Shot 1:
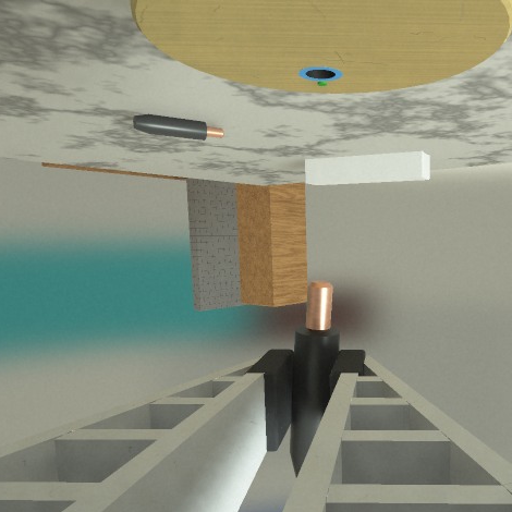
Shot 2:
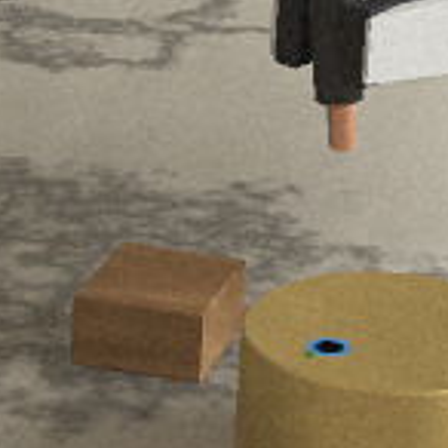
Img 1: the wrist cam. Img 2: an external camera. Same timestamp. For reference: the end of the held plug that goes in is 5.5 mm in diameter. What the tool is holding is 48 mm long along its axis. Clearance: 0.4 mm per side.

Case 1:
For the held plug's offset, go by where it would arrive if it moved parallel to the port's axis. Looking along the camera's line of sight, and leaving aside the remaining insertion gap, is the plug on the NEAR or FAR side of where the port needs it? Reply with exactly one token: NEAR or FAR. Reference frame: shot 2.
FAR
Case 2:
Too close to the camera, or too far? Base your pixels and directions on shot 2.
Too far.
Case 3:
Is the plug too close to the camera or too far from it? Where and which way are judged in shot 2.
Too far
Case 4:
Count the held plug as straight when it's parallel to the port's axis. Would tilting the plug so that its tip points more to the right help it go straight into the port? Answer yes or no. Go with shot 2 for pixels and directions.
no
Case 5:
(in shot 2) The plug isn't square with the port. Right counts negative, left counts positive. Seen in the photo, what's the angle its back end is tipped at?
7°
